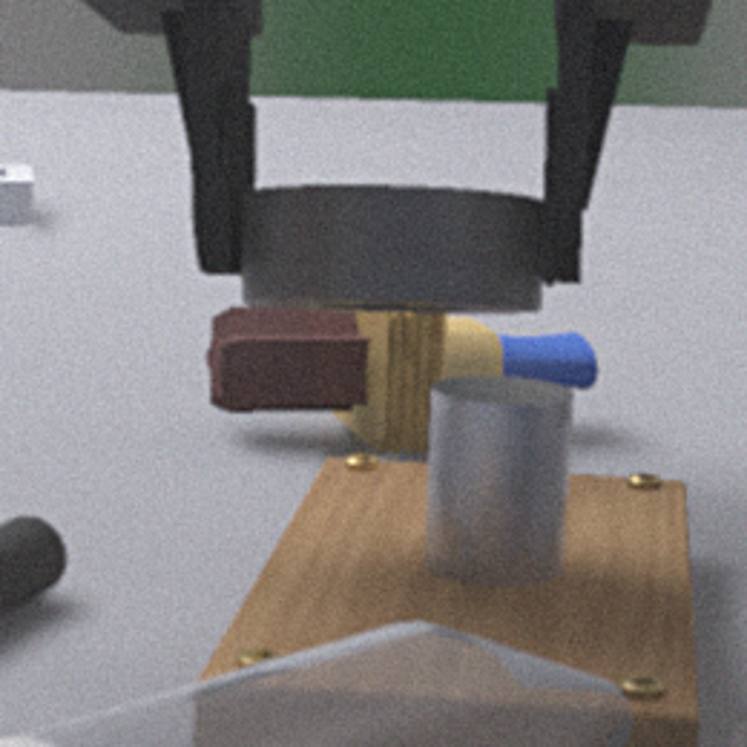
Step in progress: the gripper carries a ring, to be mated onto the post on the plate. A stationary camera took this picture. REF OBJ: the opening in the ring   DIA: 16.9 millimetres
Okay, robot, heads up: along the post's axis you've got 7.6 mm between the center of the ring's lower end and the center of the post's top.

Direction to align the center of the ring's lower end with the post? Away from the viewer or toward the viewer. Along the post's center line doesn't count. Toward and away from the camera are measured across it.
toward
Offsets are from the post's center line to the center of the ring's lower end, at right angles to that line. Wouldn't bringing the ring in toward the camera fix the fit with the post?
Yes
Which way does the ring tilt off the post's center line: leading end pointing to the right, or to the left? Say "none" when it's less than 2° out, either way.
none
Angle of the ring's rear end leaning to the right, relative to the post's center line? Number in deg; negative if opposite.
-1
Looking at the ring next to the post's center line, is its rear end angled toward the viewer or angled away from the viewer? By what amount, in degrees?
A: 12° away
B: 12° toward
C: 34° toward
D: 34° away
A
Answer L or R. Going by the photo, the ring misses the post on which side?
L
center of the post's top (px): (503, 390)
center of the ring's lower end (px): (392, 307)
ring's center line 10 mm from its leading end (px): (393, 217)
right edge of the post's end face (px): (574, 393)
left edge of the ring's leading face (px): (241, 303)
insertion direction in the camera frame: [-0.05, 0.95, 0.30]
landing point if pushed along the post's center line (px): (389, 374)
